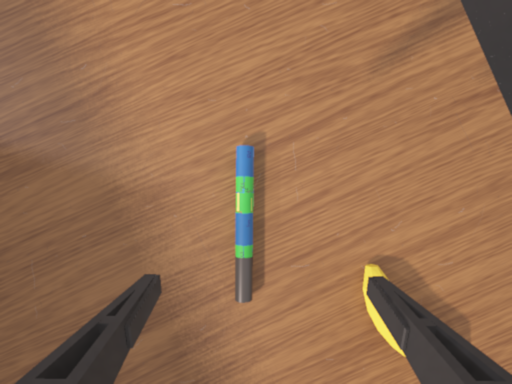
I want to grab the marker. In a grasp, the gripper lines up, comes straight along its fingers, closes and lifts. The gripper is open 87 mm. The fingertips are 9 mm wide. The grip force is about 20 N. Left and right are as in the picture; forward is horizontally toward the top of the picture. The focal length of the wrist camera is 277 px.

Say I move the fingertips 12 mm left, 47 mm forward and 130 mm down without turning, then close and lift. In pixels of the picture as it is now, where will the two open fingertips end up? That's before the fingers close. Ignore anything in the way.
[195, 181] and [293, 182]

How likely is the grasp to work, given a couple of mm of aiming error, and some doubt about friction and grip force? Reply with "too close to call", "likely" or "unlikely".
unlikely

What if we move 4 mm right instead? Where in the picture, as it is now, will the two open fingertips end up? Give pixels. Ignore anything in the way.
[171, 283] and [376, 285]

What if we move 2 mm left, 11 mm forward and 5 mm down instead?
[160, 255] and [358, 257]

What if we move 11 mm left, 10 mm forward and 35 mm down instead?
[163, 244] and [321, 245]

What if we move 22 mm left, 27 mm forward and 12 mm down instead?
[122, 217] and [309, 219]
